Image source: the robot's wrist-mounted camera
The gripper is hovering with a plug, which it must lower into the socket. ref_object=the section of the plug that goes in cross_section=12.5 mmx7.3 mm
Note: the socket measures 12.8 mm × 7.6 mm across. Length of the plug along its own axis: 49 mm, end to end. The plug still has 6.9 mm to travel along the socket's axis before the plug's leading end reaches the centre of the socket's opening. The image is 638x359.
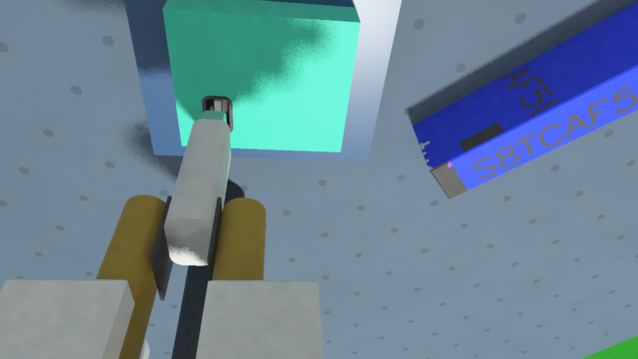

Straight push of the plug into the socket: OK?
Yes. It's lined up and straight, so guide it straight in.
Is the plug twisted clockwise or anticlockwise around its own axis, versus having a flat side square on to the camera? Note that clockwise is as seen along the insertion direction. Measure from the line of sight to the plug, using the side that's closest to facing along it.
Anticlockwise
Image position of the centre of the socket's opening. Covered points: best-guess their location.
(218, 115)
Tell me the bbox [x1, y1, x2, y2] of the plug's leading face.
[202, 110, 227, 142]
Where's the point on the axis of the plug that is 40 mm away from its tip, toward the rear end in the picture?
(196, 215)
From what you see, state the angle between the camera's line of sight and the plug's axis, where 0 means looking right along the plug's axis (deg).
36°
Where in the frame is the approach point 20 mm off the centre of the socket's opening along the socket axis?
(210, 151)
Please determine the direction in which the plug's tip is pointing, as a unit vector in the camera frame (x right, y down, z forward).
[-0.06, -0.66, 0.75]
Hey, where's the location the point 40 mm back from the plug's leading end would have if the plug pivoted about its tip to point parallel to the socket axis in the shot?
(196, 215)
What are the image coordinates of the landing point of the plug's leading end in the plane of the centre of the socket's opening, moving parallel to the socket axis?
(218, 115)
